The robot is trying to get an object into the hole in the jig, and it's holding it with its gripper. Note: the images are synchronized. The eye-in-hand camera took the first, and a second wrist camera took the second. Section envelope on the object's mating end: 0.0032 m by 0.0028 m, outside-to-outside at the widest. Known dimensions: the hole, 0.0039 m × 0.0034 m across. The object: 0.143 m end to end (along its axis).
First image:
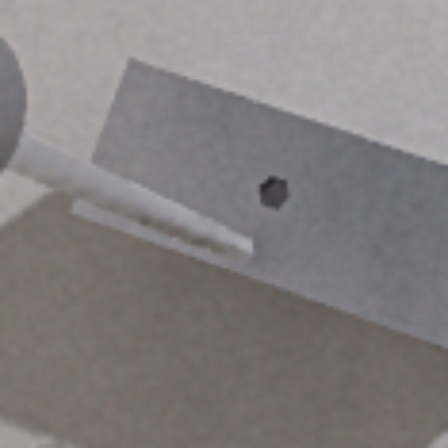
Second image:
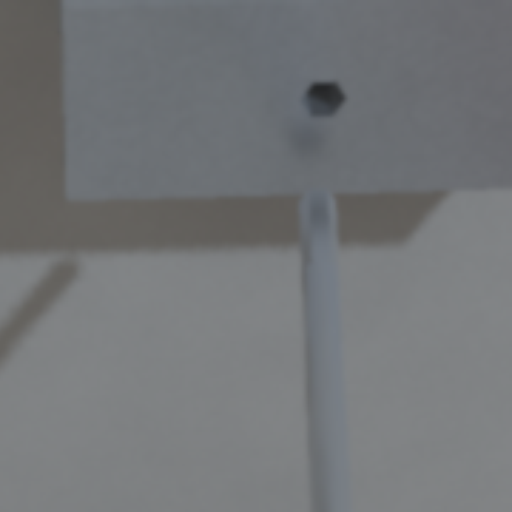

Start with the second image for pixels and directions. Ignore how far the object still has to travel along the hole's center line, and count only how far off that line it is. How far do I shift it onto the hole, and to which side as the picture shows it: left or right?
1.8 mm to the right
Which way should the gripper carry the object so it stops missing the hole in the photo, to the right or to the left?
It should carry it to the right.
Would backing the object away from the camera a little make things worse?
Yes
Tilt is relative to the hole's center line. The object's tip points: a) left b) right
b
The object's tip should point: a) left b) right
a
